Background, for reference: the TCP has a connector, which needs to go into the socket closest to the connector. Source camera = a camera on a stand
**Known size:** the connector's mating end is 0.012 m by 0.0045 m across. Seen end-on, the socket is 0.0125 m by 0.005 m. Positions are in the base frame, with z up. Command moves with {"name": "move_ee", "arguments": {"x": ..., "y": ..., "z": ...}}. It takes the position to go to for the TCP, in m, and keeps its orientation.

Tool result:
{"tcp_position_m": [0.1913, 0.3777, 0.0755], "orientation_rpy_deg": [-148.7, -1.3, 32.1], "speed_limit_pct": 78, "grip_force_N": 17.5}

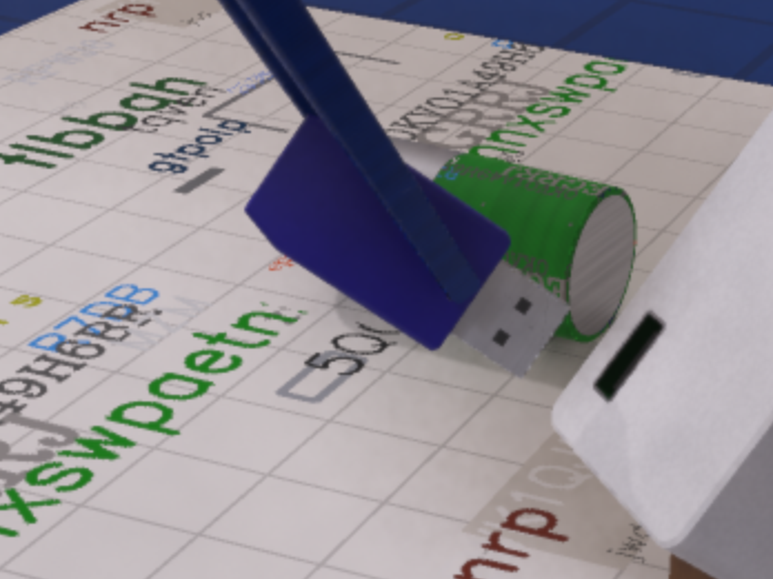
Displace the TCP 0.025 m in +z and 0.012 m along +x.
{"name": "move_ee", "arguments": {"x": 0.2033, "y": 0.3777, "z": 0.1005}}
